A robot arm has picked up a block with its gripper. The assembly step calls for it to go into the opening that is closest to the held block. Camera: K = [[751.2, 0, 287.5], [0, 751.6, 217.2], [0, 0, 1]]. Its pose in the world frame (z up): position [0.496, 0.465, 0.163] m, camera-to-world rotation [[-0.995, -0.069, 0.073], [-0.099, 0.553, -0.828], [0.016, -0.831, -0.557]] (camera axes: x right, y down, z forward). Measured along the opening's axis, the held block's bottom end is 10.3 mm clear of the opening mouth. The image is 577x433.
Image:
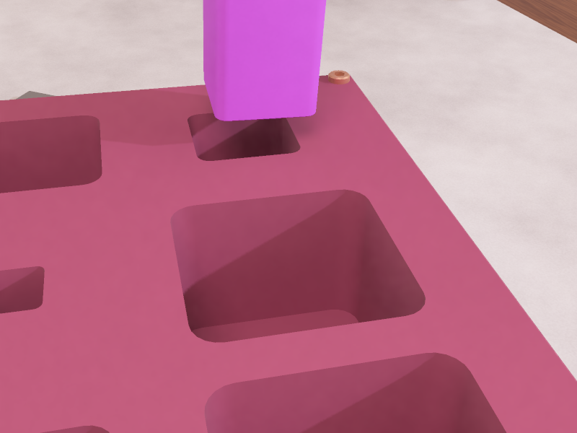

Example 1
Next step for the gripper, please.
Swing the block's top 2.4 deg left and 3.3 deg away from the camera, pivoting on its leading end. Move the block 5 mm left and 2 mm towards the camera. Then guide it straight in.
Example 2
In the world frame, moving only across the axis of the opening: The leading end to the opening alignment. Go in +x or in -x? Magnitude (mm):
4 mm +x
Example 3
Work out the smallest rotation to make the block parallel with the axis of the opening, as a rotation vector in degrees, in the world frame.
[3, 3, 0]
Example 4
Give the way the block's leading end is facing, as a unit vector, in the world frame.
[0.05, -0.05, -1.00]
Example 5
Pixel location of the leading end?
(258, 95)
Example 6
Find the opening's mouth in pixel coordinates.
(242, 132)
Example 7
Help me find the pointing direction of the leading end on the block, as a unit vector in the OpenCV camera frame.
[-0.06, 0.80, 0.60]
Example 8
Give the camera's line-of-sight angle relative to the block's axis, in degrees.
62.2
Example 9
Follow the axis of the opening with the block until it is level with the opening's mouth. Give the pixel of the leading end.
(258, 128)
